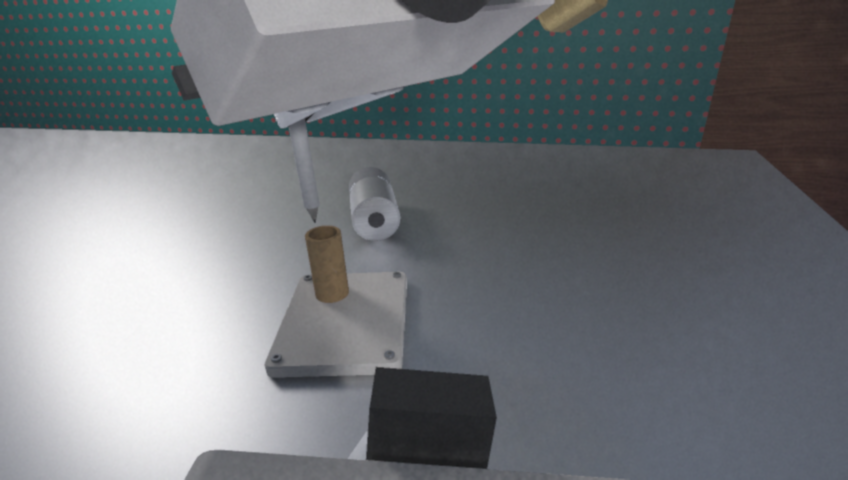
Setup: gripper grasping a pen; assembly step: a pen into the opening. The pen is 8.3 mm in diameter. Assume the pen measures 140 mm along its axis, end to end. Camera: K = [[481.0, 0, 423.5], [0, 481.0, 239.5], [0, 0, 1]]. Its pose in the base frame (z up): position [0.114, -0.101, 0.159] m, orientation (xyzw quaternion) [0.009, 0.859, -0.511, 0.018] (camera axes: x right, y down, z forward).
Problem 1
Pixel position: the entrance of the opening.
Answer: x=322, y=233

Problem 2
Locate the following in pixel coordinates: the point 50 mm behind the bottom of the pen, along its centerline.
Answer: x=298, y=130

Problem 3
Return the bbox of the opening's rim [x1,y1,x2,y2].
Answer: [308, 226, 337, 239]

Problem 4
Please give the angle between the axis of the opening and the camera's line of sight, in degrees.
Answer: 63.5 degrees

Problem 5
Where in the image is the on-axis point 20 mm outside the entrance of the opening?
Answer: x=317, y=197

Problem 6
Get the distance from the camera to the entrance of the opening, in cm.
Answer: 25.6 cm

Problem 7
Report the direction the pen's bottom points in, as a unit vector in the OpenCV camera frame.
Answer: [0.07, 0.89, 0.45]

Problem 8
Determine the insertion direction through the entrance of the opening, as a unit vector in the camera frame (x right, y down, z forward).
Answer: [0.04, 0.88, 0.48]

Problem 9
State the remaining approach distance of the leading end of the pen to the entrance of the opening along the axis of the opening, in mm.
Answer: 2 mm

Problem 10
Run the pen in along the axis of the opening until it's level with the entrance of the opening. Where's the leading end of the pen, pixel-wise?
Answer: x=315, y=225

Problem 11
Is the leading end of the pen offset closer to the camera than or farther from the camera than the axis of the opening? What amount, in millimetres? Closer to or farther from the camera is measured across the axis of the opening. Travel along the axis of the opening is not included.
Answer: farther, 11 mm

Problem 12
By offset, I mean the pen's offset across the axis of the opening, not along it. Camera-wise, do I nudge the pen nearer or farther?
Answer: nearer

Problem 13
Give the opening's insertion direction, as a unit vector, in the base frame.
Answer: [0.00, 0.00, -1.00]

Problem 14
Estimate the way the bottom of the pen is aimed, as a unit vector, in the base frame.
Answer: [-0.02, 0.03, -1.00]

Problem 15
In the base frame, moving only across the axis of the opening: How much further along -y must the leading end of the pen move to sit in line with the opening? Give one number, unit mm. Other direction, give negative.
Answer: -9

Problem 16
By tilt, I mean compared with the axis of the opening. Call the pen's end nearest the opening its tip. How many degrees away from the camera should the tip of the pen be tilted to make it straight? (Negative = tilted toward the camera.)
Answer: 2.2°

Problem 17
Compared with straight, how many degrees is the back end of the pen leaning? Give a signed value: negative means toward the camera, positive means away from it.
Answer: +2.2°
